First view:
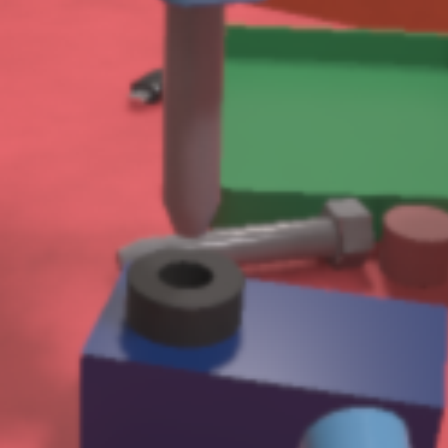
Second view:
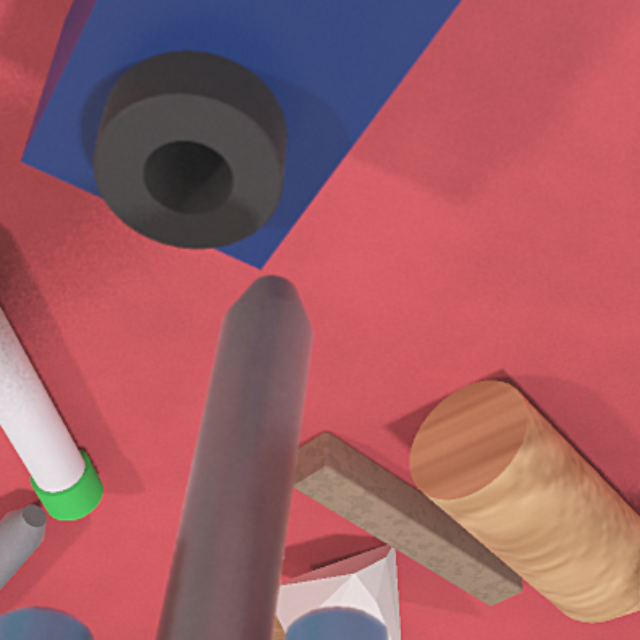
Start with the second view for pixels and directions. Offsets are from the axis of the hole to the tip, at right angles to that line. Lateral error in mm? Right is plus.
13.3 mm
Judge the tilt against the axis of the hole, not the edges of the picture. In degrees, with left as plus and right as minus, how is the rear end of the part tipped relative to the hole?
+4°
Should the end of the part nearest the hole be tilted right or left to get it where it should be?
left
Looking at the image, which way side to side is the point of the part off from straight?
Right
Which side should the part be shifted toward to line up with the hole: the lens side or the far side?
the lens side
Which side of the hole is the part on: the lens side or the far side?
the far side
